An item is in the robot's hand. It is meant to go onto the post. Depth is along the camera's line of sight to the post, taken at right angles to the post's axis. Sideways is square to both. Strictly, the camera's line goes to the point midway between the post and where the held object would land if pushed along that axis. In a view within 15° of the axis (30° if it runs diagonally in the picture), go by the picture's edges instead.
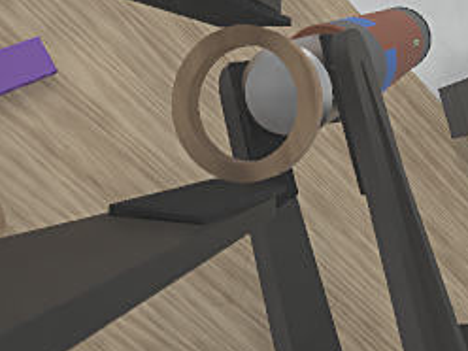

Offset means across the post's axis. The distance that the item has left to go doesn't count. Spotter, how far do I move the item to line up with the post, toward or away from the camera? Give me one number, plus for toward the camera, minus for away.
+4 mm
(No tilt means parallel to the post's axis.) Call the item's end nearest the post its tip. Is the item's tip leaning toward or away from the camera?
It's leaning away from the camera.
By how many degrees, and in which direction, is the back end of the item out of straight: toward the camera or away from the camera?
7°, toward the camera
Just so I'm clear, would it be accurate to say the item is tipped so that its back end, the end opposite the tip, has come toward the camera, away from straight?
Yes
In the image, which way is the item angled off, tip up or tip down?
Tip down
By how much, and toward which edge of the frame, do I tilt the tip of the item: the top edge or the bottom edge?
10° toward the top edge
